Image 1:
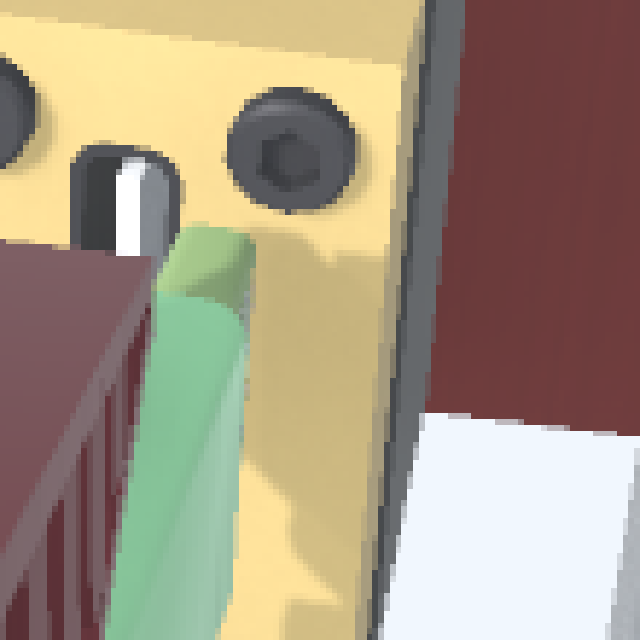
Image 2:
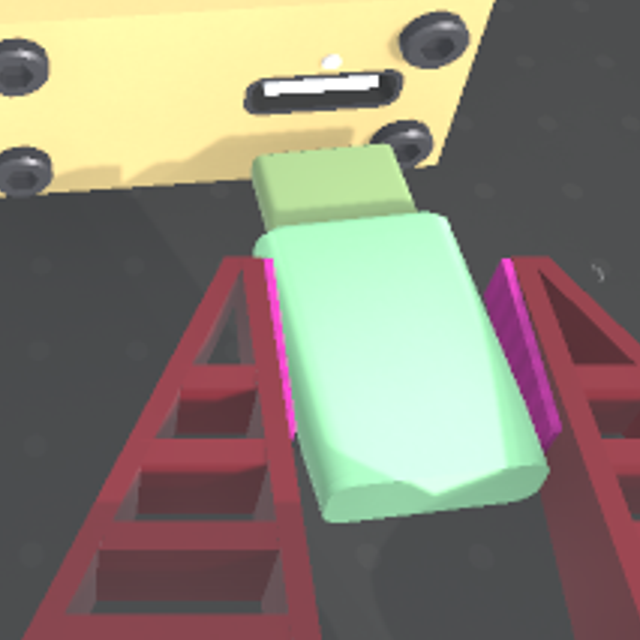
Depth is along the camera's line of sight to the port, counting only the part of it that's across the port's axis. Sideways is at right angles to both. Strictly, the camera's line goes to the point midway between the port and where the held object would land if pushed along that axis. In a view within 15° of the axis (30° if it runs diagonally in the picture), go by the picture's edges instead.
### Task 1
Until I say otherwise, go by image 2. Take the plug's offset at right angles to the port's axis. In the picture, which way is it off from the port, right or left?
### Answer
left
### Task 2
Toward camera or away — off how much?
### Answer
5.3 mm away from the camera.
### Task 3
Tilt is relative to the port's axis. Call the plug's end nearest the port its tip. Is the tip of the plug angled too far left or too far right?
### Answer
Too far left
